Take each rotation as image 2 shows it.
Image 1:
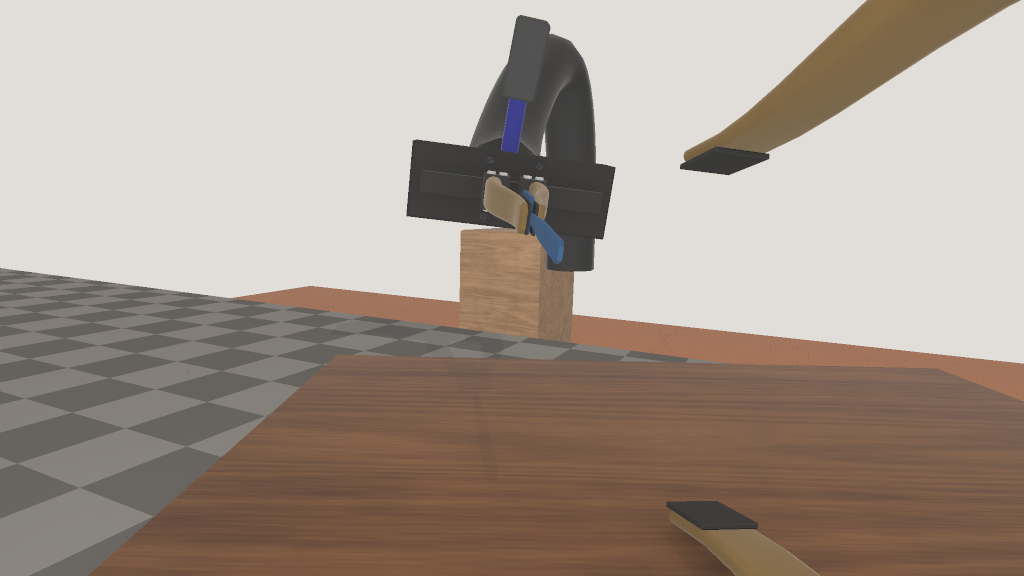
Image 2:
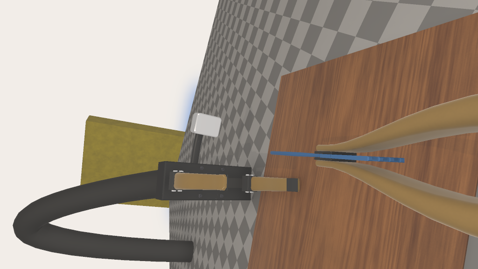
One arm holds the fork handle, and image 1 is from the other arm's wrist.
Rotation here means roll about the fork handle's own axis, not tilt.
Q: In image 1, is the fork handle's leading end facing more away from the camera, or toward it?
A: toward
